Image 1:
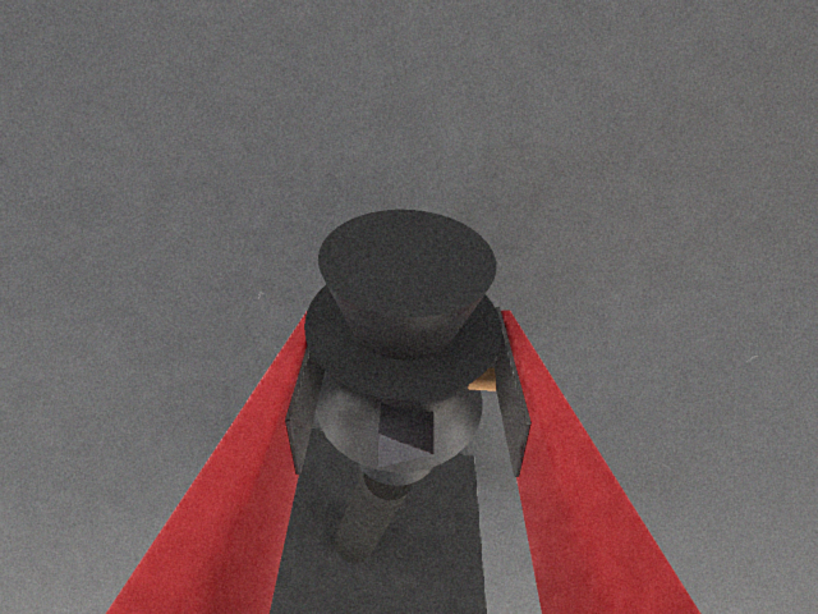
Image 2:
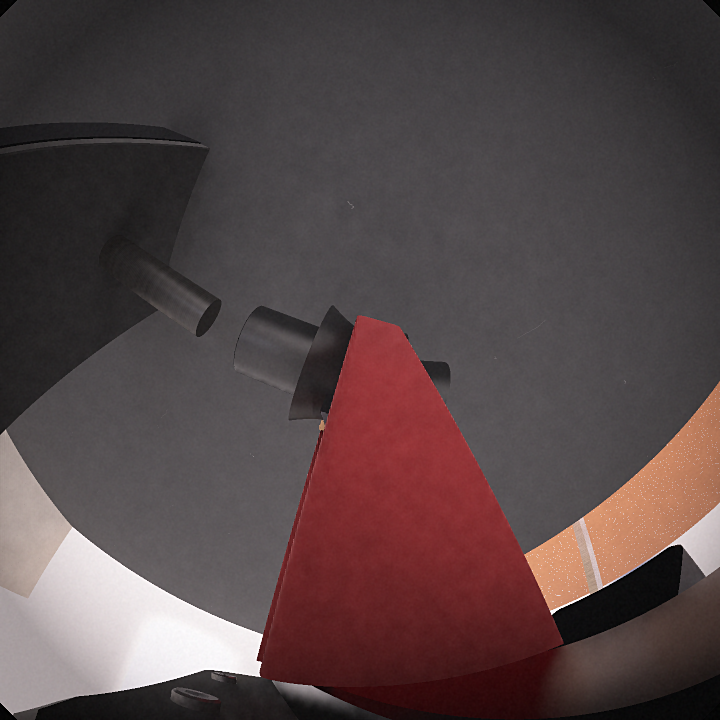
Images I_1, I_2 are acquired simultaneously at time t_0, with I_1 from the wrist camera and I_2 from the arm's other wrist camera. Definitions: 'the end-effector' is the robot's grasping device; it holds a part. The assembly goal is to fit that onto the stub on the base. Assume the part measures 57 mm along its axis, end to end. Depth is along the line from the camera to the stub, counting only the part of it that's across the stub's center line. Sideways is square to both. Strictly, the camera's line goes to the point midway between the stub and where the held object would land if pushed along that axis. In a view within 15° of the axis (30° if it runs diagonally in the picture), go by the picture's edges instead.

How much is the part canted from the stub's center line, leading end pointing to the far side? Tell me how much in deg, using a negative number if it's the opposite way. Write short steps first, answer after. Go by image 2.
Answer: If it were straight, the part would be seen about 80° from end-on
It's seen about 73° from end-on
Its tail end leans 80 - 73 = 7° to the near side, so its leading end points to the far side
So: 7

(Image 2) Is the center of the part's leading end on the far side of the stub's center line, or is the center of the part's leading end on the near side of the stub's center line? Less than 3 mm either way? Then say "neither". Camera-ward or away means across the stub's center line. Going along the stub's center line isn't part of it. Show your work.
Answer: Image 2: leading end at (249, 338), stub at (208, 318)
Image 1: leading end at (396, 444), stub at (388, 475)
Let g be the gap along the axis, d the offset away from image 2's camera, and s the offset downward in image 2
s ≈ -1.5 mm
In image 2 it looks 13.8 mm out along the axis: 0.95 g + 0.32 d = 13.8
In image 1 it looks 7.1 mm out along the axis: 0.49 g + 0.83 d - 0.24 s = 7.1
Solving: g = 14.7 mm, d = -0.6 mm
So: neither

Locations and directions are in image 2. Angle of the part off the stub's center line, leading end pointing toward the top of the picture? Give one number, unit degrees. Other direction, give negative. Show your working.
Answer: Leading end at (249, 338)
20 mm back along its center line: (311, 362)
If it were straight, that would be at (306, 374)
The difference has a component of 11.9 px toward the top of the picture
At about 3.4 px/mm, that's 11.9 / 3.4 = 3.5 mm
Its tail end leans asin(3.5 / 20) = 10° that way, so its leading end points toward the bottom of the picture
So: -10
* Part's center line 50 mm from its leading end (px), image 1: (406, 288)
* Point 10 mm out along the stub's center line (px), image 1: (397, 457)
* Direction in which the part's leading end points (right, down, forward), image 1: [-0.05, 0.73, 0.68]
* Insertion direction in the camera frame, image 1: [-0.27, 0.70, 0.66]
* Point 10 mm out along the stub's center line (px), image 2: (234, 335)
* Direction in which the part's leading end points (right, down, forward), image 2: [-0.93, -0.36, -0.05]
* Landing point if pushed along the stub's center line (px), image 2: (210, 313)
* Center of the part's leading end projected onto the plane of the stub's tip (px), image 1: (382, 473)
